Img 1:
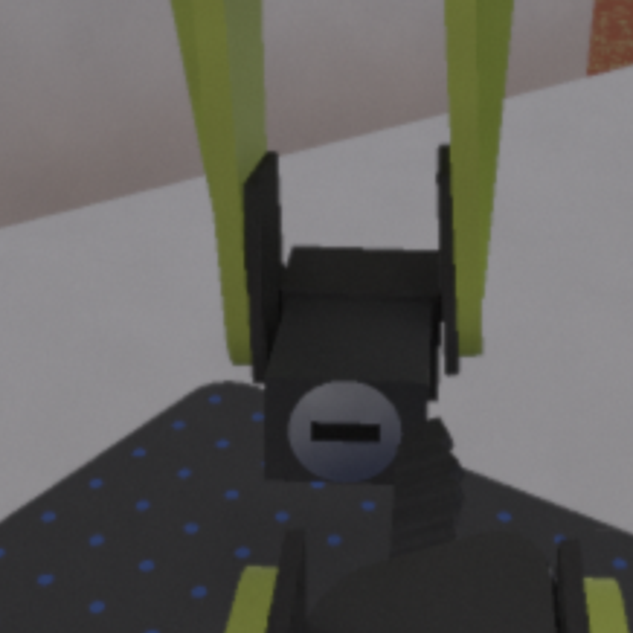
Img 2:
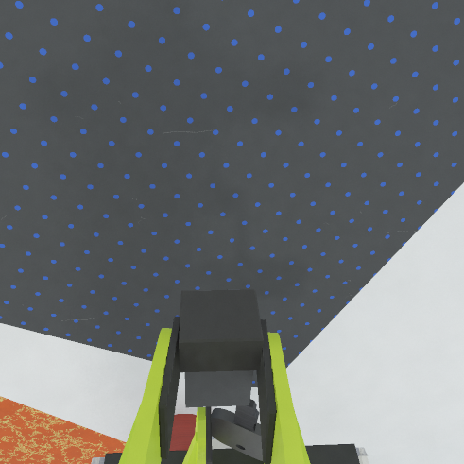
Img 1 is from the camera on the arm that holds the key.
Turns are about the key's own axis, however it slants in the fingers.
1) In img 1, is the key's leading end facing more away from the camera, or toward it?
Away
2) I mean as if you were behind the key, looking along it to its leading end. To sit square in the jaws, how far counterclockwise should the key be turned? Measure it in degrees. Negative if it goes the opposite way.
-22.3
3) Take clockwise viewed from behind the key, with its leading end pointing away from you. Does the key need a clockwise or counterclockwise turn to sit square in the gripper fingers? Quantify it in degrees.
Clockwise, 22.3°
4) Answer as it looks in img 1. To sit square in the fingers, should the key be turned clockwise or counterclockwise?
Clockwise
